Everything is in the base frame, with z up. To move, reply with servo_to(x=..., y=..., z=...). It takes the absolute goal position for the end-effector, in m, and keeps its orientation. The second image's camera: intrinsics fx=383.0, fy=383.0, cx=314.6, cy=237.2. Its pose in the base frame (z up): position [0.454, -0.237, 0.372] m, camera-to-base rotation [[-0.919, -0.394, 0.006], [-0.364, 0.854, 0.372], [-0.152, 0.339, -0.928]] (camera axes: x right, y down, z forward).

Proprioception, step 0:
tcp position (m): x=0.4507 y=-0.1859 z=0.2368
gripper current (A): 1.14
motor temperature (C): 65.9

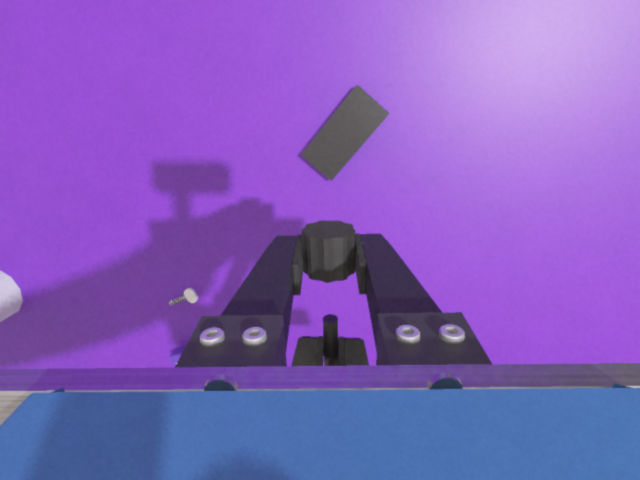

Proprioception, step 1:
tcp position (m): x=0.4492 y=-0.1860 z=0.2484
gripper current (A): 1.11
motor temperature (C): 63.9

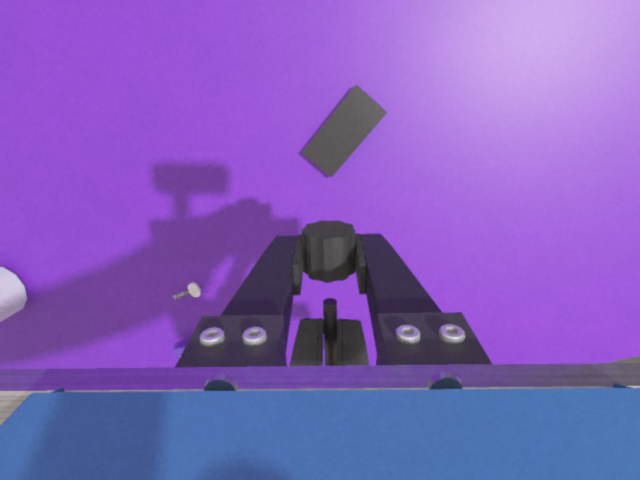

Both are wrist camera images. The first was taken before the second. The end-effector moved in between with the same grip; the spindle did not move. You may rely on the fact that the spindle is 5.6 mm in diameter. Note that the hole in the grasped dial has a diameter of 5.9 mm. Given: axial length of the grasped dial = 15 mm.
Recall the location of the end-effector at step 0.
x=0.4507 y=-0.1859 z=0.2368
